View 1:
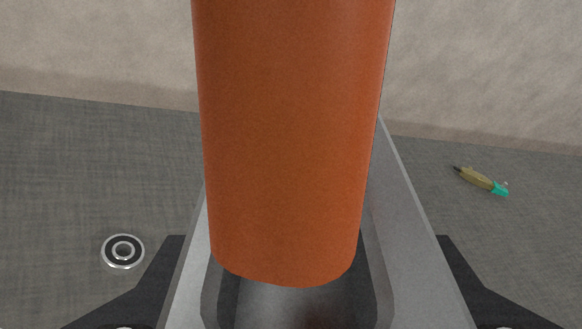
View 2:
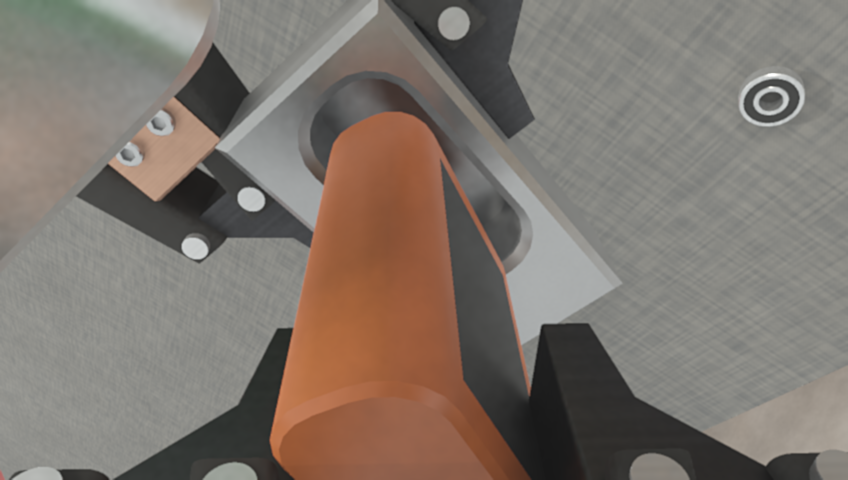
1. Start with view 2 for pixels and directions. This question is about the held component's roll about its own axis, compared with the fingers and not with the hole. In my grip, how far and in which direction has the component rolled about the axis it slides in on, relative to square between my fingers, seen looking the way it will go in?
26° counterclockwise
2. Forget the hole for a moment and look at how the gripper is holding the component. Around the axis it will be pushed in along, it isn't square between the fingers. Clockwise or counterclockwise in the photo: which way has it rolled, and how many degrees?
counterclockwise, 26 degrees
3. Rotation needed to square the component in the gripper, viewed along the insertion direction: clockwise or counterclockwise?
Clockwise
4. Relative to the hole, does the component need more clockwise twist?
No.
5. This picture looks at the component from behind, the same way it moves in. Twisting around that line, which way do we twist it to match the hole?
Counterclockwise.
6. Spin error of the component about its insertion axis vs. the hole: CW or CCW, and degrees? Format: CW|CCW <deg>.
CW 14
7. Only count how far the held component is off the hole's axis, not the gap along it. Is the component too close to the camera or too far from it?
Too far
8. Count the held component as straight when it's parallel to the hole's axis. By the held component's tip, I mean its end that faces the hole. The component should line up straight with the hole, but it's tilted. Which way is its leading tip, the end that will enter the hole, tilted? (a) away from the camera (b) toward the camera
b
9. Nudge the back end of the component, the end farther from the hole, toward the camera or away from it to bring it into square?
Toward the camera
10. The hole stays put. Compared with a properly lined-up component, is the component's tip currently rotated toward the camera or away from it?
The tip is rotated 2° toward the camera.
